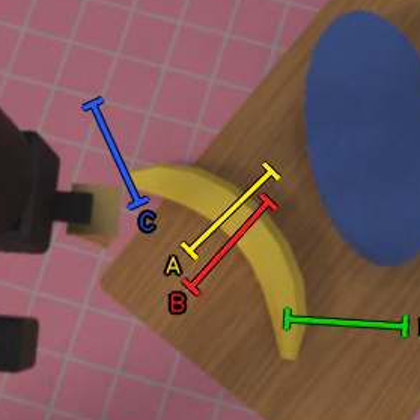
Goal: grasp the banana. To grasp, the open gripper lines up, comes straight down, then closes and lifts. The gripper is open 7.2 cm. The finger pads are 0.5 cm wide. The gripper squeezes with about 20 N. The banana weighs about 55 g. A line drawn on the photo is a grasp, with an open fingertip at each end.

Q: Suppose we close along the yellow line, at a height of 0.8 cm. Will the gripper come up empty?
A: No.
